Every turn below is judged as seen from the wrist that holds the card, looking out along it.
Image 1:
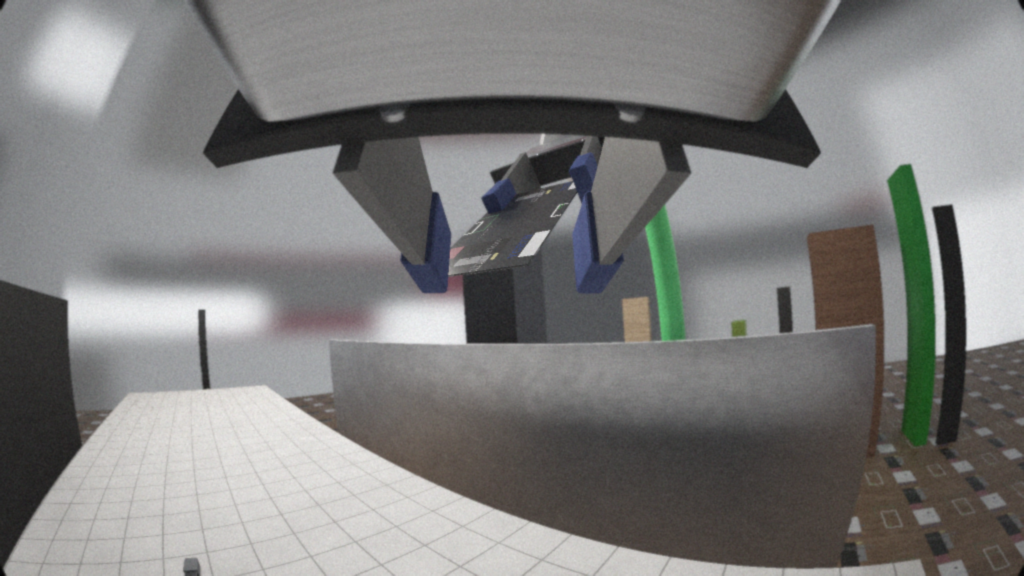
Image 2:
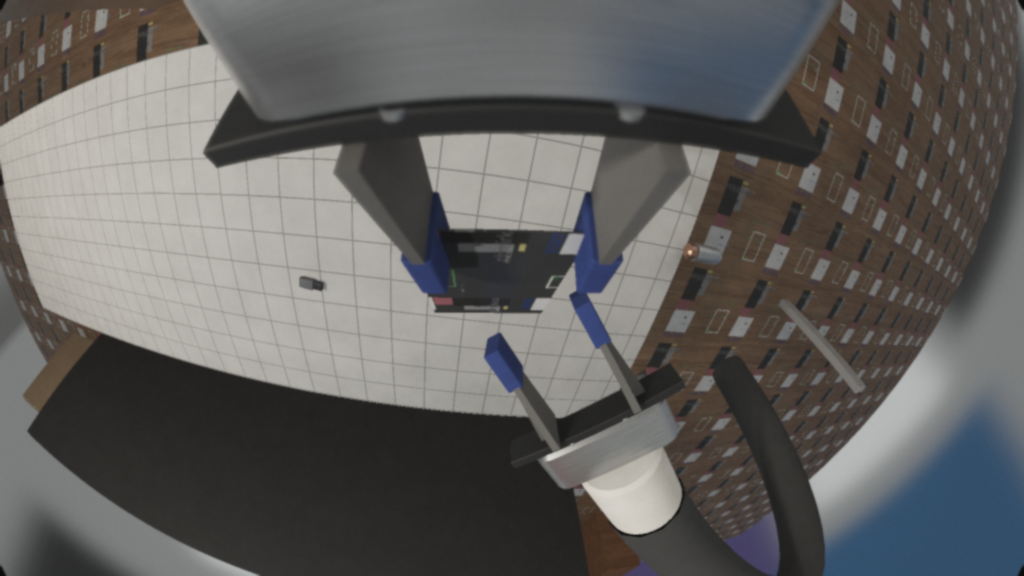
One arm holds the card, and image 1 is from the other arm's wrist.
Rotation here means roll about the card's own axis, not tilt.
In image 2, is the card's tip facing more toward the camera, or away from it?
Away
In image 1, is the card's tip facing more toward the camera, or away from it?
Toward
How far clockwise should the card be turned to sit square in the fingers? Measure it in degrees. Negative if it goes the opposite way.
1
